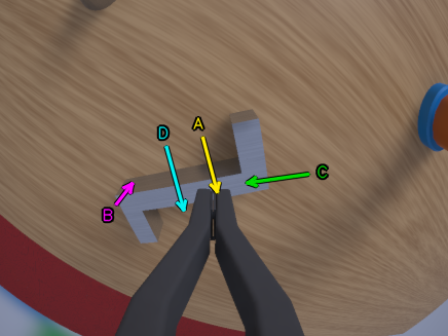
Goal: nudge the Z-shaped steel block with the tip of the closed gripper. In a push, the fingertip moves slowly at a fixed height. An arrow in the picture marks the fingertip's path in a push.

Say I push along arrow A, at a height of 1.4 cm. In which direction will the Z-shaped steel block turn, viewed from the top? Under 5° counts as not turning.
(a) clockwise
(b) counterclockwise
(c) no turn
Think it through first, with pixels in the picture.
The push goes from (202, 137) to (217, 191).
In the picture, it goes mostly down.
The center of mass is at (189, 184).
The push's line passes right of the center of mass.
Pushing down, right of the center of mass, turns it clockwise.
Answer: a
